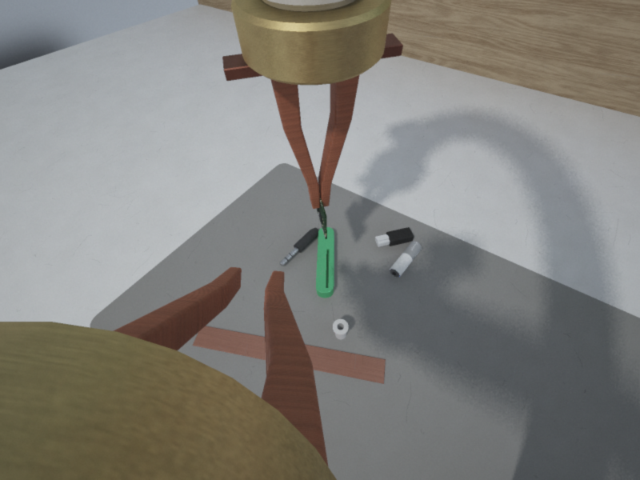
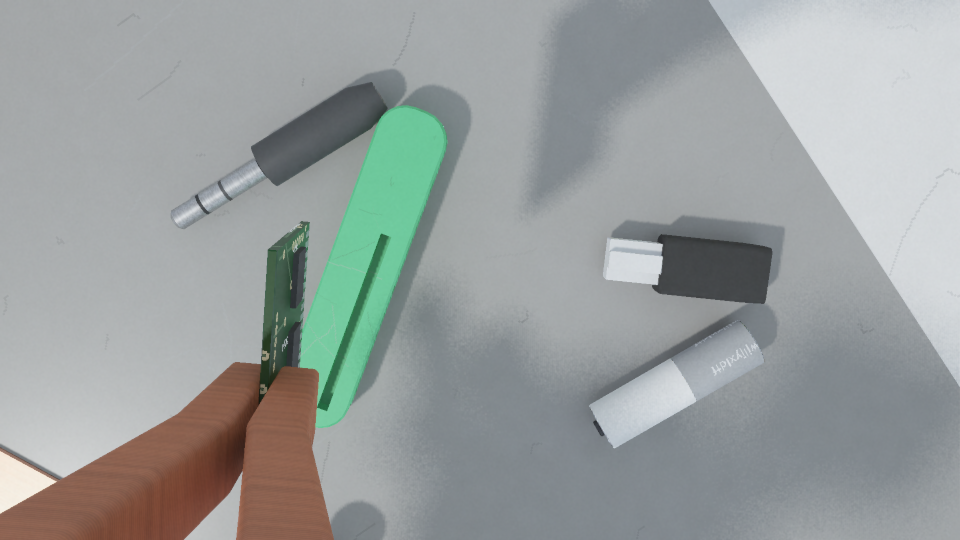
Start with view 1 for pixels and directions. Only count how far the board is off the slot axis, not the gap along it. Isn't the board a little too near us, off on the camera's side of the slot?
No
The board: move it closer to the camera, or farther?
Closer
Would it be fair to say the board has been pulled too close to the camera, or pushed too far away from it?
pushed
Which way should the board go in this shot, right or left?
It should go right.
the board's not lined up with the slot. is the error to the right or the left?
to the left
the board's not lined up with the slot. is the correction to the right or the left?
to the right
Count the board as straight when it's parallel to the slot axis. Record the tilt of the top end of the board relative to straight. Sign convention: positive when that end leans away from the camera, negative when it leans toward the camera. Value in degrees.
-3.8°
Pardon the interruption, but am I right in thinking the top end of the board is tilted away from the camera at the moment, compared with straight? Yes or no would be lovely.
No
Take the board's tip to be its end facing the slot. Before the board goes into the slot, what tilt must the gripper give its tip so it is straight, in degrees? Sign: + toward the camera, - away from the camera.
+3.8°
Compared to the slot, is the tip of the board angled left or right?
Left.
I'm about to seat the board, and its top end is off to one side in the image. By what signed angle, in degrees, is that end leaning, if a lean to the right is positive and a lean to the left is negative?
2.1°
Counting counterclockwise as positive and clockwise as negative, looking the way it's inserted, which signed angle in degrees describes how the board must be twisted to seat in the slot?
-15.1°
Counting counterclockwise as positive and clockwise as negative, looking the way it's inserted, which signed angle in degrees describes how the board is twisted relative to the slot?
15.1°
